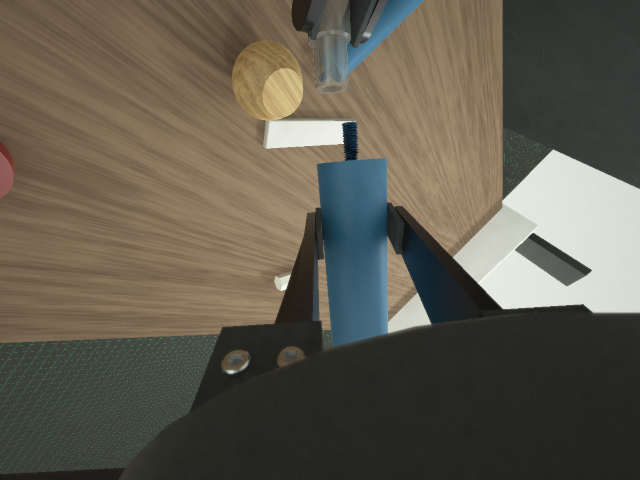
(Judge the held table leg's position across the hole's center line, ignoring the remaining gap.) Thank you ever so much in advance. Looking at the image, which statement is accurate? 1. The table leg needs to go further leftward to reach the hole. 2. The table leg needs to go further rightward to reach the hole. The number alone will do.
1
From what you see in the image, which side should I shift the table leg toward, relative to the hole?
The left
